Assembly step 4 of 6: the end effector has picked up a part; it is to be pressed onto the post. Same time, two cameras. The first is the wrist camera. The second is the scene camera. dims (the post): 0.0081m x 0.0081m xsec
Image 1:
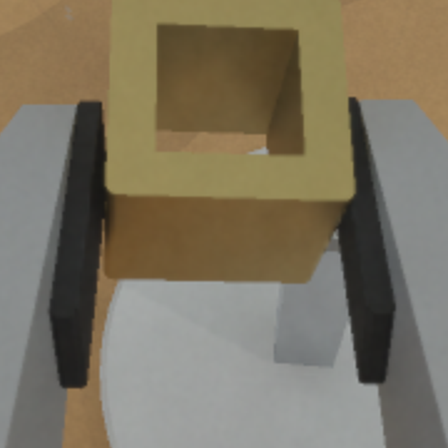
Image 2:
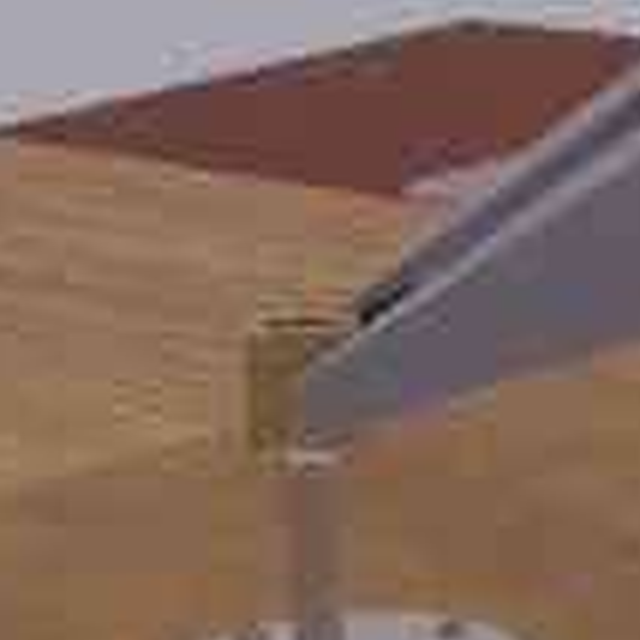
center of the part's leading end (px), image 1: (207, 187)
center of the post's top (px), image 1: (331, 211)
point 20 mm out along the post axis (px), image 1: (352, 118)
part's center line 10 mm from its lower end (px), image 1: (217, 140)
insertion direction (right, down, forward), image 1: [0.00, 0.46, 0.89]
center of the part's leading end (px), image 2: (307, 435)
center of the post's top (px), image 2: (306, 457)
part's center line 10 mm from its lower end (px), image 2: (304, 377)
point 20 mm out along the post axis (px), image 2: (299, 347)
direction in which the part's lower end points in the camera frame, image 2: [0.05, 1.00, 0.03]
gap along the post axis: 8 mm
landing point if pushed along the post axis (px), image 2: (310, 478)
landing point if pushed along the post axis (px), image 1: (208, 219)
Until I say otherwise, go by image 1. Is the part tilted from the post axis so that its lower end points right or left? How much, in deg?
6° left
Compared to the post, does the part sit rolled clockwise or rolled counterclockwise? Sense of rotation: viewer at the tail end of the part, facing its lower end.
counterclockwise
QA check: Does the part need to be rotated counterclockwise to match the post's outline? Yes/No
No
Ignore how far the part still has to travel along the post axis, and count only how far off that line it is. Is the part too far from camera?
No
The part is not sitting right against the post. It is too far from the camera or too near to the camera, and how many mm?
Too near to the camera, by 2 mm.
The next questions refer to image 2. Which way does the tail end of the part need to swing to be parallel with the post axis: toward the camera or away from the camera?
toward
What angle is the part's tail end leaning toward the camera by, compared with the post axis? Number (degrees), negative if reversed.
-6
